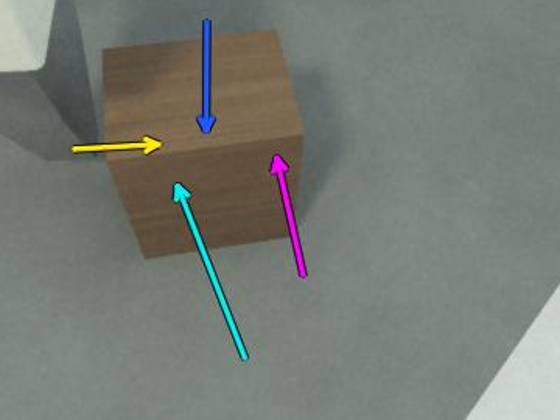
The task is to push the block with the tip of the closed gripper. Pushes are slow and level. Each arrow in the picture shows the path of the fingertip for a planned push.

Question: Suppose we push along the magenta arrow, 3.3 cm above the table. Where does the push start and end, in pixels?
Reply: From [303, 275] to [276, 158]

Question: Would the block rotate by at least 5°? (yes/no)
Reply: yes
